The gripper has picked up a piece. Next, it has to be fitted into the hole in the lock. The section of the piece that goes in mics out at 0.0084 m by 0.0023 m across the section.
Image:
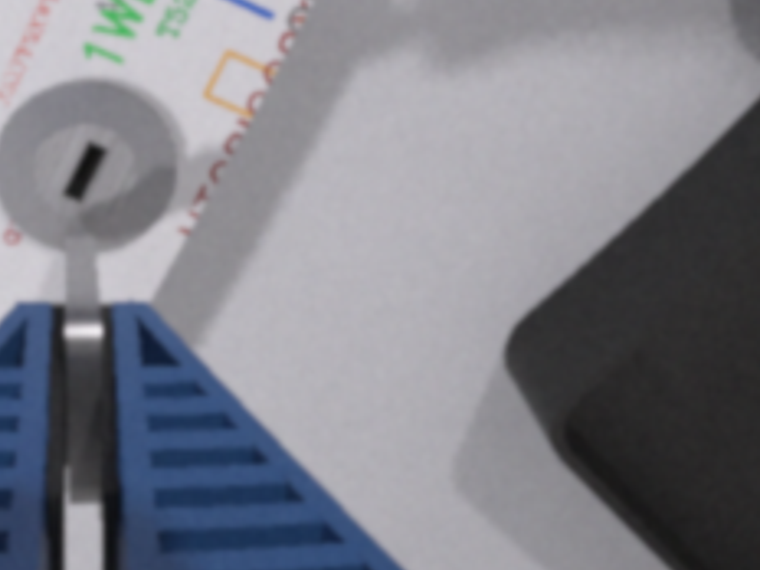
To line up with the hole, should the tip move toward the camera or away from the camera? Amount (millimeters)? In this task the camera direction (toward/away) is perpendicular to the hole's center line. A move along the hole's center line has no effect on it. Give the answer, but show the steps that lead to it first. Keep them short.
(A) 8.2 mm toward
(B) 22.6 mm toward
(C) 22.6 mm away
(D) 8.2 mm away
Tip at (75, 230), hole at (84, 172)
Gap along the axis ≈ 2.1 mm
Pushed straight in, it lands at (75, 224)
Its miss has a component of 52.7 px away from the camera
Scale that way ≈ 6.42 px/mm
Offset = 52.7 / 6.42 = 8.2 mm
So: A
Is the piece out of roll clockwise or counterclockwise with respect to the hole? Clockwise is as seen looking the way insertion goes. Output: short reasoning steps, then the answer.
Across its tip, its midline runs from (67, 230) to (83, 230)
Matched to the hole, that would run from (68, 227) to (83, 233)
So it's rolled about 25° counterclockwise
So: counterclockwise
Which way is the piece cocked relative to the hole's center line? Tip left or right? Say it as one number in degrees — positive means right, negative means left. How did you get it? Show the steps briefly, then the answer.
Tip at (75, 230)
50 mm back along its center line: (83, 404)
If it were straight, that would be at (67, 441)
The difference has a component of 14.6 px right
At about 9.98 px/mm, that's 14.6 / 9.98 = 1.5 mm
Its rear end leans asin(1.5 / 50) = 2° that way, so its tip points left
So: -2
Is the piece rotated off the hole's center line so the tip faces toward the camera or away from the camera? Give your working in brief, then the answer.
If it were straight, the piece would be seen about 26° from end-on
It's seen about 21° from end-on
Its rear end leans 26 - 21 = 5° toward the camera, so its tip points away from the camera
So: away
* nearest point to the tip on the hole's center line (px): (84, 177)
